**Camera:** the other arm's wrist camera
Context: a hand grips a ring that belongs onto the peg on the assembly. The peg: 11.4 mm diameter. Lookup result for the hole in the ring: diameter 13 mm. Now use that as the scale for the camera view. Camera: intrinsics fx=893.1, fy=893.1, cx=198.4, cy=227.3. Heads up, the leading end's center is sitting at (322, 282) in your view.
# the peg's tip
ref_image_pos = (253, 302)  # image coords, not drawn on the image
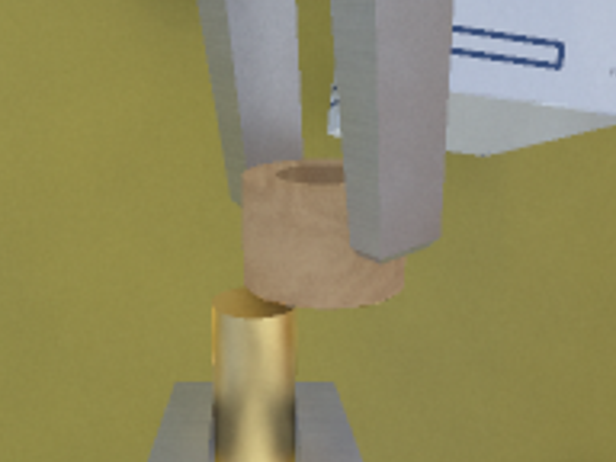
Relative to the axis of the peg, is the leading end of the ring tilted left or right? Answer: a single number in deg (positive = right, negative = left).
0
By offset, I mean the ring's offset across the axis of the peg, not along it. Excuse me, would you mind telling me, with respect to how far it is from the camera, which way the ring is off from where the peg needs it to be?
Too far from the camera
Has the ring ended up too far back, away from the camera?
Yes
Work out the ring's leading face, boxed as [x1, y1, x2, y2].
[244, 259, 404, 309]
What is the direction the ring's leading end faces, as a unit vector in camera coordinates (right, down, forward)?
[0.03, 0.97, 0.26]
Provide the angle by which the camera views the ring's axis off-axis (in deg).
71
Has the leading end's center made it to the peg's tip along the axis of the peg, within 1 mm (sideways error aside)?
yes
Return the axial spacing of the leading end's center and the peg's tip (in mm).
1
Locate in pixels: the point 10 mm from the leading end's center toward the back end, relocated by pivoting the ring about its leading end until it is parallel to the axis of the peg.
(324, 213)
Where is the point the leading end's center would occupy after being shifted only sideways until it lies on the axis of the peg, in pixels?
(253, 298)
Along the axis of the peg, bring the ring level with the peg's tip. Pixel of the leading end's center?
(322, 285)
